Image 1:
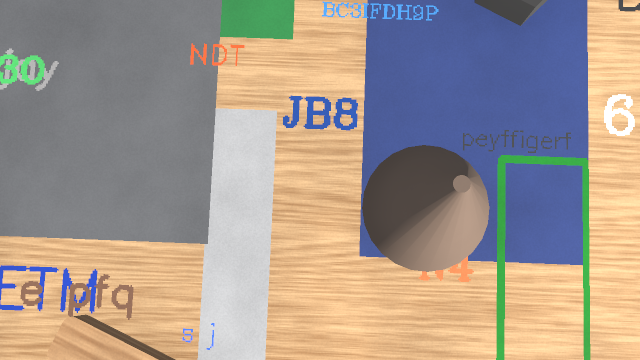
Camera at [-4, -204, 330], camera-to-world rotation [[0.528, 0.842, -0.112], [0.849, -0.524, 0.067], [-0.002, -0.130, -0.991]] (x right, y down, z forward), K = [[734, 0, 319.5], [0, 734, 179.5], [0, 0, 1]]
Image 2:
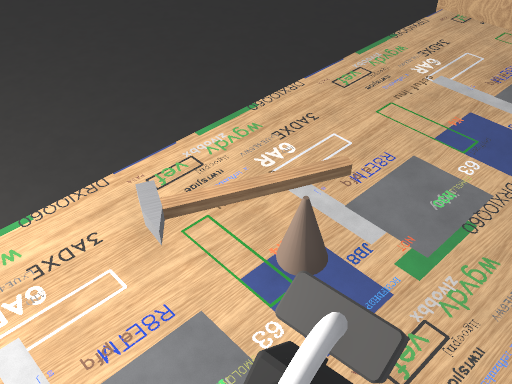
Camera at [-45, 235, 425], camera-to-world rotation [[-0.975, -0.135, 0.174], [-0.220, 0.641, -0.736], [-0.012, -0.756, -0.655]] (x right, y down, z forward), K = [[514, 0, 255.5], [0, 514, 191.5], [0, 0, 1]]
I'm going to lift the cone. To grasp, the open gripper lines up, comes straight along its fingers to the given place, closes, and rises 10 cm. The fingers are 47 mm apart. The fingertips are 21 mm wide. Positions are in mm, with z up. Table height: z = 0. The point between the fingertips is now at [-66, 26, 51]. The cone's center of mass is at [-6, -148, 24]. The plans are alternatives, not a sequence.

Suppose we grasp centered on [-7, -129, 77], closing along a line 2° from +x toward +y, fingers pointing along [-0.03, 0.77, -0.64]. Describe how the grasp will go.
It's held firmly, and lifts cleanly.

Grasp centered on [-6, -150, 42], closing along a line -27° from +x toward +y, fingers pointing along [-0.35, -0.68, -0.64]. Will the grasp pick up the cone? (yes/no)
yes

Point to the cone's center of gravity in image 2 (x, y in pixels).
[303, 241]

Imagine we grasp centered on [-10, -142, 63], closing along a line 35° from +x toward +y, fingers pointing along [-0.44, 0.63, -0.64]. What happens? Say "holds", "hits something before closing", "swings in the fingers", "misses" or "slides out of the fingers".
holds

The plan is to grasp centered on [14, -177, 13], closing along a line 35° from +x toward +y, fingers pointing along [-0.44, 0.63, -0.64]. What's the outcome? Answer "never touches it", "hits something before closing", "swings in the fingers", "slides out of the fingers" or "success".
never touches it

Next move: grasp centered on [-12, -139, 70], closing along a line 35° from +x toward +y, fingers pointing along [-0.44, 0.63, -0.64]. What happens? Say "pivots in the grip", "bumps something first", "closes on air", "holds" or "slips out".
holds
